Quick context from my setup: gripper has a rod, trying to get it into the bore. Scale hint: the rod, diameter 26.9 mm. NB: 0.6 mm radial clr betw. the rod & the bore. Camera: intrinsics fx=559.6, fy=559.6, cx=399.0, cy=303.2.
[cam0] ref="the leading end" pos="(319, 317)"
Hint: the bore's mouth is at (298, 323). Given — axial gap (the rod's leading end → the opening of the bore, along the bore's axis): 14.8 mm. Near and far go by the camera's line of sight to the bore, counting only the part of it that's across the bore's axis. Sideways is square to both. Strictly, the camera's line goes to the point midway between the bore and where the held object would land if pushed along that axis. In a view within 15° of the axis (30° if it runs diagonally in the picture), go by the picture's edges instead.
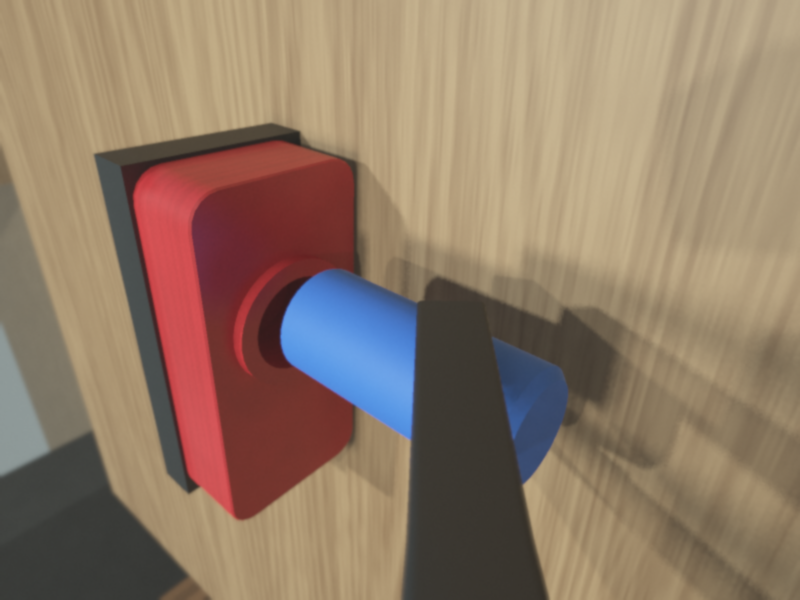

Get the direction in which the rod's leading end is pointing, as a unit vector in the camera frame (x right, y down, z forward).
[-0.75, -0.35, 0.57]
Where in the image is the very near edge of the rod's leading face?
(291, 300)
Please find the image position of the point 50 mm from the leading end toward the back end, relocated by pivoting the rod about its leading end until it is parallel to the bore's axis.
(487, 409)
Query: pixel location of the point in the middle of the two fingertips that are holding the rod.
(446, 376)
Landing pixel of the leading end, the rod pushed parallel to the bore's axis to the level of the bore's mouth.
(281, 296)
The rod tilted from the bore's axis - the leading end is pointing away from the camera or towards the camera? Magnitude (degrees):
Away, 2 degrees
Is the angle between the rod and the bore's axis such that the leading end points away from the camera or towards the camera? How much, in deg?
Away, 2 degrees
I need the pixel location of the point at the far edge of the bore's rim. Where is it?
(325, 337)
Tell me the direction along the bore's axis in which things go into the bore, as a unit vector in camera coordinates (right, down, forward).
[-0.76, -0.36, 0.54]
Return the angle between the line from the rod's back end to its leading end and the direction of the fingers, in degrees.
50 degrees
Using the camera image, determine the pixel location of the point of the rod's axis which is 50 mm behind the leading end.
(485, 407)
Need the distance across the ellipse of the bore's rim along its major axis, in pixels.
100 px
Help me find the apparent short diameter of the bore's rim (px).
66 px
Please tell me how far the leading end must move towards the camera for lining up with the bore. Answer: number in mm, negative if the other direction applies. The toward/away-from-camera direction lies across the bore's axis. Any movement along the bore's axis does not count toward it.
-11.3
